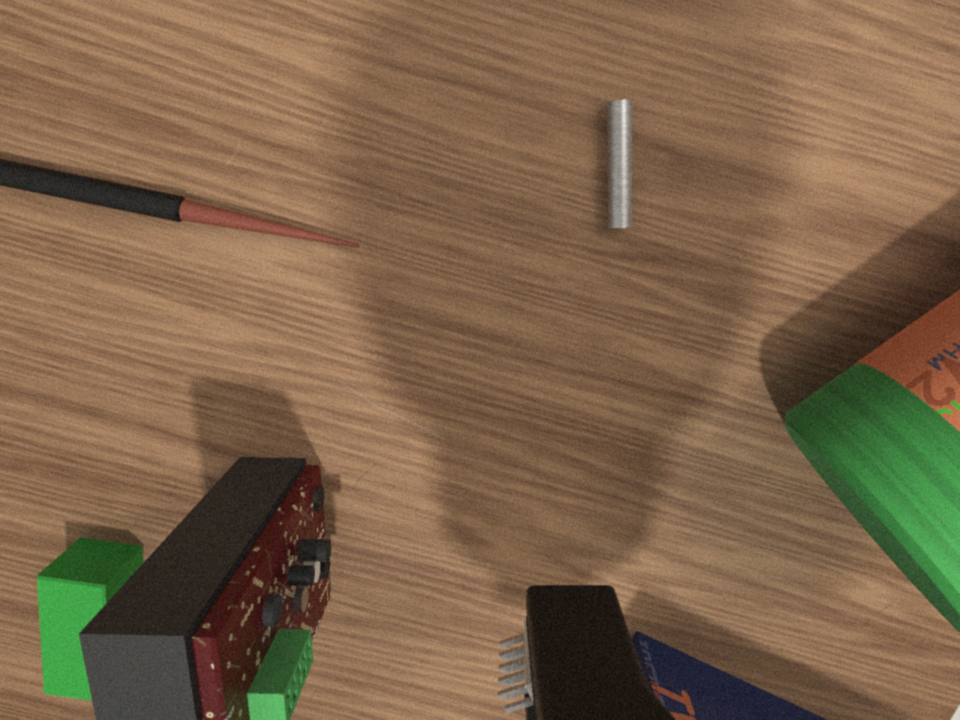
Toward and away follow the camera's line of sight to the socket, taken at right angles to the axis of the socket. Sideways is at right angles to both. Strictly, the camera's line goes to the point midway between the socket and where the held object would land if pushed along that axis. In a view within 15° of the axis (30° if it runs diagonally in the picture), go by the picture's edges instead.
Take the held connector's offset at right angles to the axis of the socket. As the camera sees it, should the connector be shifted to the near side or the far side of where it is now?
the far side
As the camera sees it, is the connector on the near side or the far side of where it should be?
the near side
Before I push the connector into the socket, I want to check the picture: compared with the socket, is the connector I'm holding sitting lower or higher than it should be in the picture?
higher
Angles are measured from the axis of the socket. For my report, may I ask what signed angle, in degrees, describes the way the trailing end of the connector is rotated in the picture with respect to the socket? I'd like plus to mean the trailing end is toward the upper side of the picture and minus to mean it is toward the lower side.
+16.9°
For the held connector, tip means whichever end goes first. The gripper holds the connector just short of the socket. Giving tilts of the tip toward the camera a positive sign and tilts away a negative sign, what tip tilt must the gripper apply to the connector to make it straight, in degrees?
+16.8°
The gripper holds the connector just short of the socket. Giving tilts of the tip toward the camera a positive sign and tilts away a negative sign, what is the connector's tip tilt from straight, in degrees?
-16.8°
